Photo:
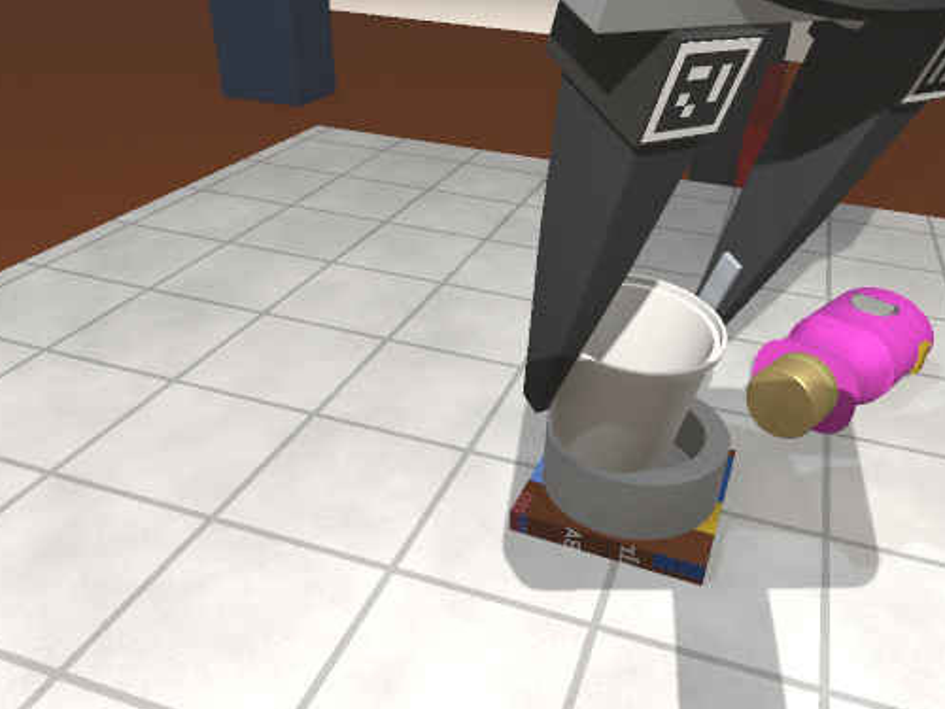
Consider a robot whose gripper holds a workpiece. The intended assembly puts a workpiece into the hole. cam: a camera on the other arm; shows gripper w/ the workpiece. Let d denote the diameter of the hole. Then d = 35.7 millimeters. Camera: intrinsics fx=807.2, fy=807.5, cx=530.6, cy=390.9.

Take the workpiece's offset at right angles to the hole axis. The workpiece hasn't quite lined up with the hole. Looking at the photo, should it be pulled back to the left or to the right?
It should be pulled back to the right.
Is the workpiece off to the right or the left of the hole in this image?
The left
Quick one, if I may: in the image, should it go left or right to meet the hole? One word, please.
right
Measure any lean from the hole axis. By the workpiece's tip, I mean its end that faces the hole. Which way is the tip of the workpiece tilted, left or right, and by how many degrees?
Left, 4 degrees
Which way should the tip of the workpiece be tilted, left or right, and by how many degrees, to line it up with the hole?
Right, 4 degrees
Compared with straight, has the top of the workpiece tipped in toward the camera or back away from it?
It has tipped 5 degrees in toward the camera.
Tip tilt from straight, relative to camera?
5° away from the camera.
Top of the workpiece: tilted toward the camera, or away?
Toward
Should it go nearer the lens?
No
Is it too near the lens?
Yes
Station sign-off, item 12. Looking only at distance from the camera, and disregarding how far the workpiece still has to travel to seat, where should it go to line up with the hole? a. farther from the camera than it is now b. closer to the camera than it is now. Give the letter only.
a
